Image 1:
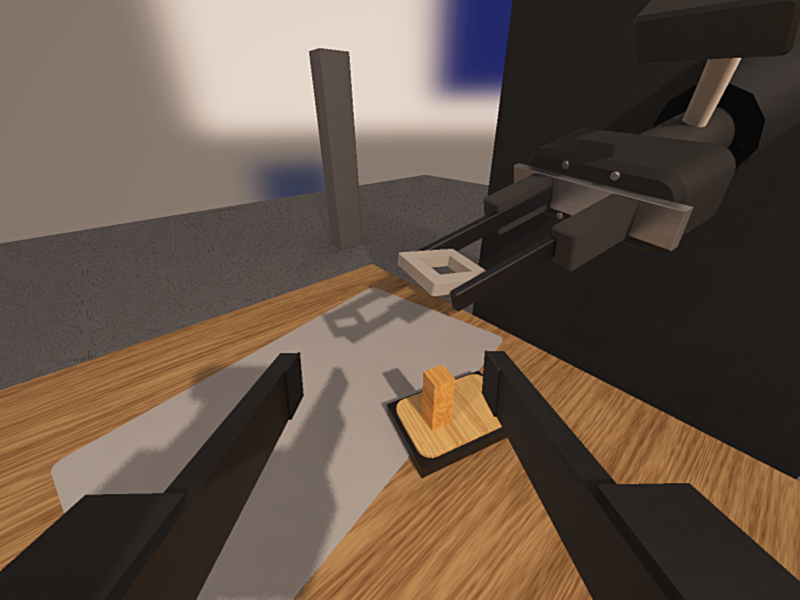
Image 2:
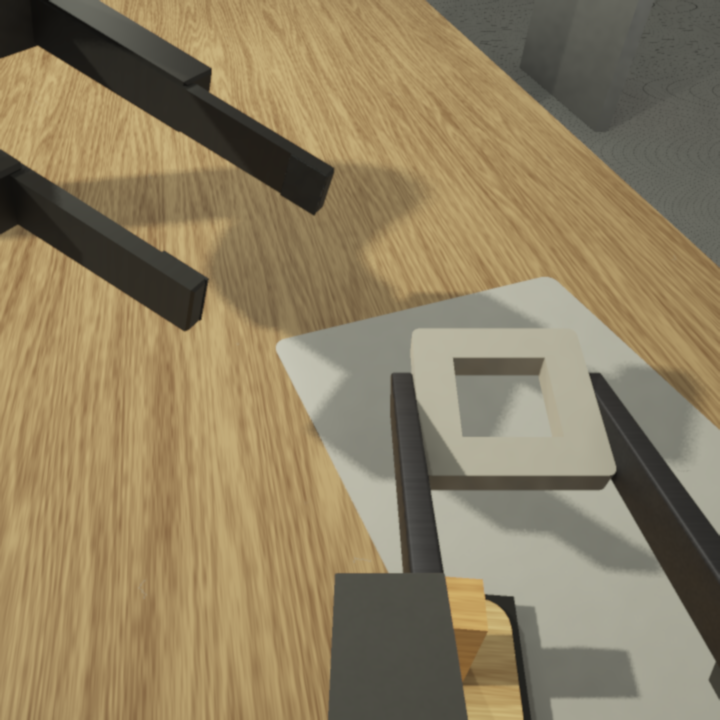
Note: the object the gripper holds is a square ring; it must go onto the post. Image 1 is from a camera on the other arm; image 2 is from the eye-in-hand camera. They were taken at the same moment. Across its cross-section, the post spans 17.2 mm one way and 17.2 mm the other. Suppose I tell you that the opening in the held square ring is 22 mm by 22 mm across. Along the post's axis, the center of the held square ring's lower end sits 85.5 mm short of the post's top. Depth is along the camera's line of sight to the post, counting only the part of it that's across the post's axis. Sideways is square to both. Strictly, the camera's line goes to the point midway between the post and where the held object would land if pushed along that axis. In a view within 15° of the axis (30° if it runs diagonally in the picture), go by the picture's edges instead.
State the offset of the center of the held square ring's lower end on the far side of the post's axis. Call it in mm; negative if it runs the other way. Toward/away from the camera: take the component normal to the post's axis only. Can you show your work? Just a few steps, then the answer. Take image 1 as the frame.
Image 1: lower end at (442, 275), post at (439, 375)
Image 2: lower end at (500, 412), post at (459, 602)
Let g be the gap along the axis, d the offset away from image 1's camera, and s the offset to the right in image 1
s ≈ -2.2 mm
In image 1 it looks 56.6 mm out along the axis: 0.72 g + 0.69 d = 56.6
In image 2 it looks -7.1 mm across the axis (right is positive): 0.99 d - 0.17 s = -7.1
Solving: g = 85.8 mm, d = -7.5 mm
Answer: -7.5
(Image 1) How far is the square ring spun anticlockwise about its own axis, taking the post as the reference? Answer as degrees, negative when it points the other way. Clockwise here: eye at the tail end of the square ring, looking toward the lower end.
3
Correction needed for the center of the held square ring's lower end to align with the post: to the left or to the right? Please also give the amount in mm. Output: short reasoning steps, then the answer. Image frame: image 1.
Lower end at (442, 275), post at (439, 375)
Gap along the axis ≈ 85.5 mm
Pushed straight on, it lands at (435, 382)
Its miss has a component of 3.1 px to the left
Scale that way ≈ 1.38 px/mm
Offset = 3.1 / 1.38 = 2.2 mm
Answer: Right, 2.2 mm
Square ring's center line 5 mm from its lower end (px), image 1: (444, 267)
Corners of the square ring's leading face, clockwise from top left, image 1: (396, 263), (450, 258), (492, 288), (432, 297)
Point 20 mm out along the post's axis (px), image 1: (440, 354)
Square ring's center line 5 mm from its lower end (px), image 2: (504, 400)
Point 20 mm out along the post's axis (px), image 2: (470, 572)
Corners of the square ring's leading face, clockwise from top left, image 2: (409, 346), (567, 346), (607, 491), (419, 491)
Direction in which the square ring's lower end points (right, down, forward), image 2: [0.00, 0.63, 0.78]
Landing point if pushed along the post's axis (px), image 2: (442, 583)
